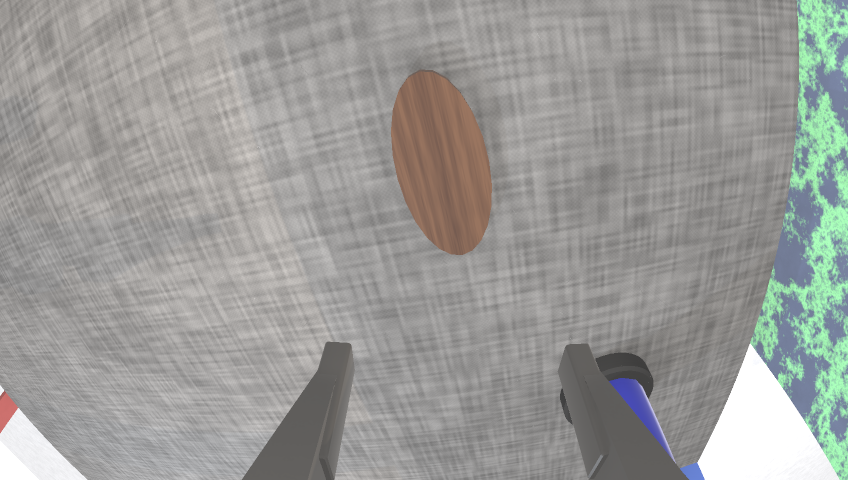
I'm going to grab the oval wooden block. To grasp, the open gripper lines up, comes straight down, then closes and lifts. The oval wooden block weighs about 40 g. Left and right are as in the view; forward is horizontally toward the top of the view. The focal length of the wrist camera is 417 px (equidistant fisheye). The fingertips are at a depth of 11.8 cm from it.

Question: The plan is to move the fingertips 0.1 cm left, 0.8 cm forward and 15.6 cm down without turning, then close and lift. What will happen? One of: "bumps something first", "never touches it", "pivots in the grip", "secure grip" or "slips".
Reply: secure grip

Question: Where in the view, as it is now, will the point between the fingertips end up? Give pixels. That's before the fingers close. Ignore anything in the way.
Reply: [442, 164]

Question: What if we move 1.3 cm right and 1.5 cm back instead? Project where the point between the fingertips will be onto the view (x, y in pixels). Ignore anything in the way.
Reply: [496, 392]

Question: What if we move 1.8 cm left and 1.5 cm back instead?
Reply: [399, 393]

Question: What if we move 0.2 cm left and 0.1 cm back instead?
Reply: [452, 363]

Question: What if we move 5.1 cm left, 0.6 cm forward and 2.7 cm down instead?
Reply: [307, 287]
